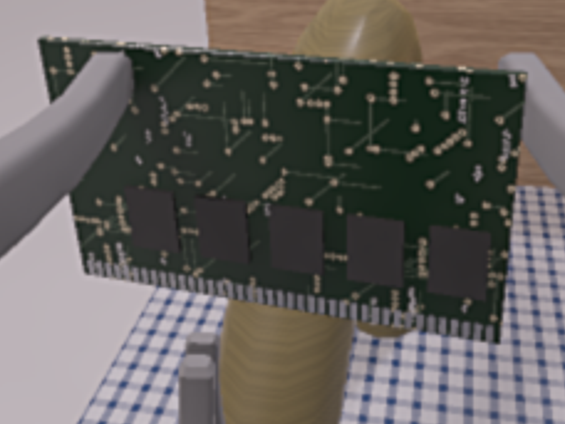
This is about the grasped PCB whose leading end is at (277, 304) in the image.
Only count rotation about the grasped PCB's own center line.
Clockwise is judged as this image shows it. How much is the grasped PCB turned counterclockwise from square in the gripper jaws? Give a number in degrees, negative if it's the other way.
-16
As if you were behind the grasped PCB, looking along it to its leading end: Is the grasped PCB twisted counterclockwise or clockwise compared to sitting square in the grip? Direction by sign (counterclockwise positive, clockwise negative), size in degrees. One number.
-16
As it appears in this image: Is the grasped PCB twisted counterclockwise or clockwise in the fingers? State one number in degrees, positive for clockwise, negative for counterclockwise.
16
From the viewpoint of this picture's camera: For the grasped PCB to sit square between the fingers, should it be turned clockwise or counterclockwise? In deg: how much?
counterclockwise, 16 deg
